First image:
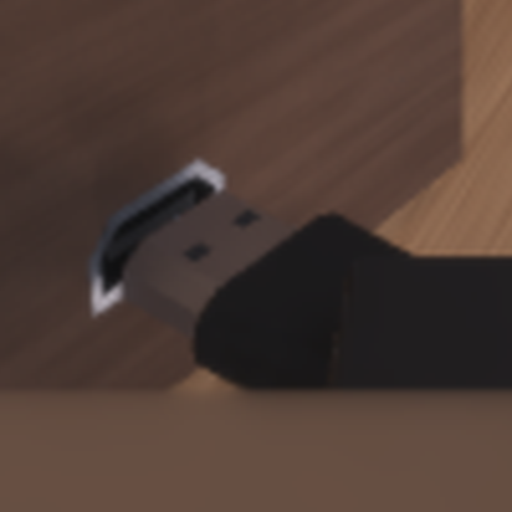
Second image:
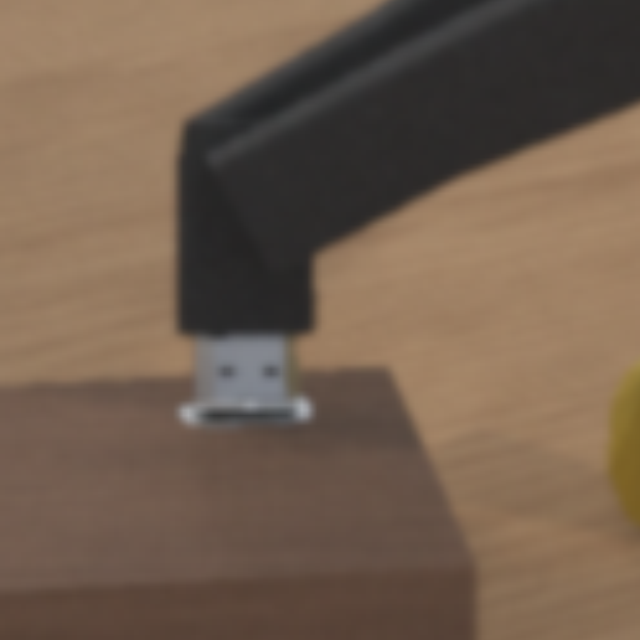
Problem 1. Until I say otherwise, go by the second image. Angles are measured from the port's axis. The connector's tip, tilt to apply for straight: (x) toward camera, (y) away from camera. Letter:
y
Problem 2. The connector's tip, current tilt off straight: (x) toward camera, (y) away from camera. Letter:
x
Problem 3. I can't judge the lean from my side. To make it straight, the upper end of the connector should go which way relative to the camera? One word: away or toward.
toward
